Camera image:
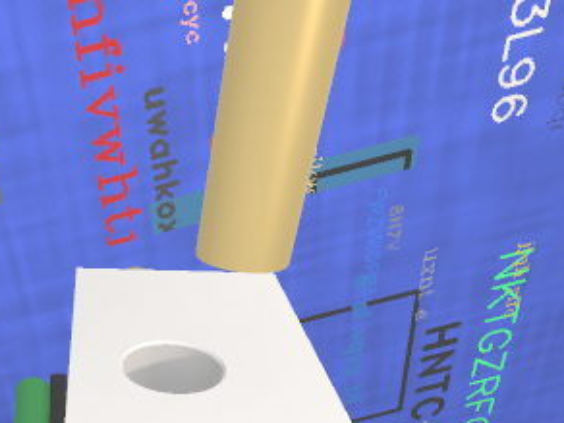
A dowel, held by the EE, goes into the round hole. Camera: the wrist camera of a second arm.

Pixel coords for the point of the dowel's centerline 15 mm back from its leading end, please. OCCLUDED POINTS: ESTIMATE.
[280, 54]
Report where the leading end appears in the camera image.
[241, 257]
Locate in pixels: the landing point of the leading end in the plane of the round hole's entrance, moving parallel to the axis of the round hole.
[222, 366]
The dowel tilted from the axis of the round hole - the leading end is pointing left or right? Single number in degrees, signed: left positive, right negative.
1
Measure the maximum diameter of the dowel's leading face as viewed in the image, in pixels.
94 px
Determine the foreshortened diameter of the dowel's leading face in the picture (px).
28 px
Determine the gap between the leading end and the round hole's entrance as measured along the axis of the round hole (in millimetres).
11 mm
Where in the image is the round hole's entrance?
[172, 365]
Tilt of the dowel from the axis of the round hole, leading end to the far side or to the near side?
near side
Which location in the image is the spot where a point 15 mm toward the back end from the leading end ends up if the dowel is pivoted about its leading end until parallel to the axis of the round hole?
[277, 55]
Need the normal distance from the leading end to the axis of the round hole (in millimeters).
5 mm
